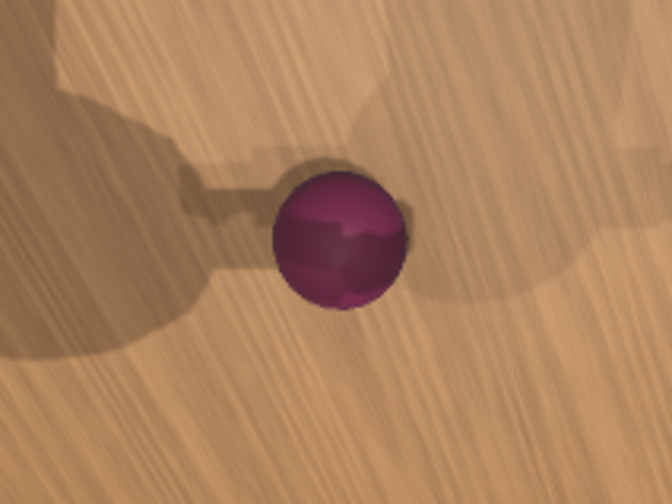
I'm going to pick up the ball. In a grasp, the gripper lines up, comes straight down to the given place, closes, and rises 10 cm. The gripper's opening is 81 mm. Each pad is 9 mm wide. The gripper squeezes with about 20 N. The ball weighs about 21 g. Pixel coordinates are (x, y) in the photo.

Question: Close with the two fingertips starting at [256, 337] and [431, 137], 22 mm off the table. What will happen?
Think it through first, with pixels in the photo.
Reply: Way in: clear.
The fingers overlap it by 18 mm from their tips.
Width at the pads: 39 mm
Once gripped, the pads press on it about 10° from head-on.
Weight: about 21 g
Center of mass: [340, 241], 1 mm horizontally from the middle of where it's gripped
The pads can hold that.
Answer: It's held firmly, and lifts cleanly.
